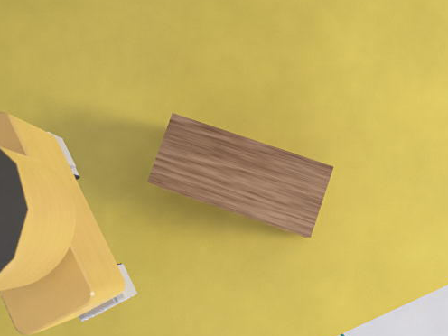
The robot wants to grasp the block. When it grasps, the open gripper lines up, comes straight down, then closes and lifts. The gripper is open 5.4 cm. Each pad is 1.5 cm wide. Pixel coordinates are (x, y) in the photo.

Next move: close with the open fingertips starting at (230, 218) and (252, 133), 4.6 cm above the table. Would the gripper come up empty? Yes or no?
No
